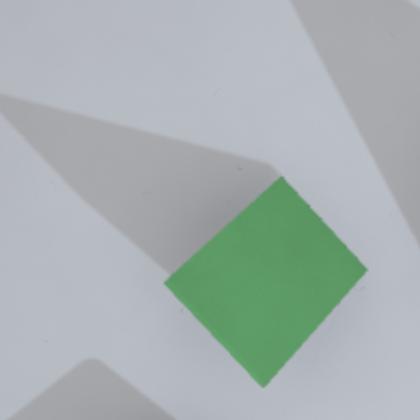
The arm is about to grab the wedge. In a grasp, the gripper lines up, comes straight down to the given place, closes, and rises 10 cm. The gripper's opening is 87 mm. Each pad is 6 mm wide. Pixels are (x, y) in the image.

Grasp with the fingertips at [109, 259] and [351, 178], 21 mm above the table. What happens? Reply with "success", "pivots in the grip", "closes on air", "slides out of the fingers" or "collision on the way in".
slides out of the fingers
